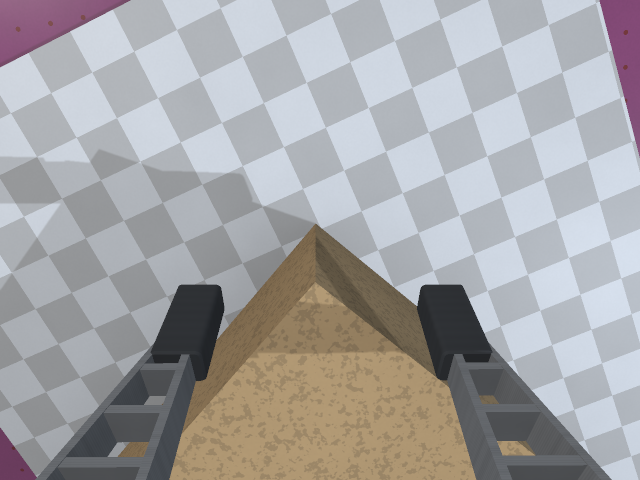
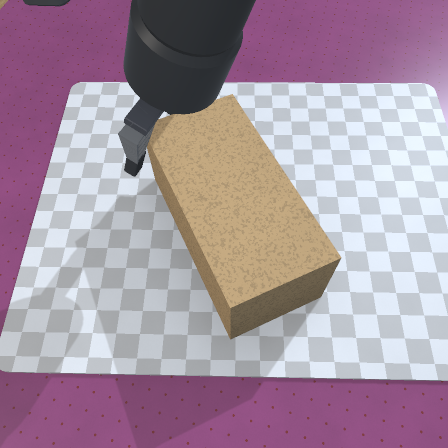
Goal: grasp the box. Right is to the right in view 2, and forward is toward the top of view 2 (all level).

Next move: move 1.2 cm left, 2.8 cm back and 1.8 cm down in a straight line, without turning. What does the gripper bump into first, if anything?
The box
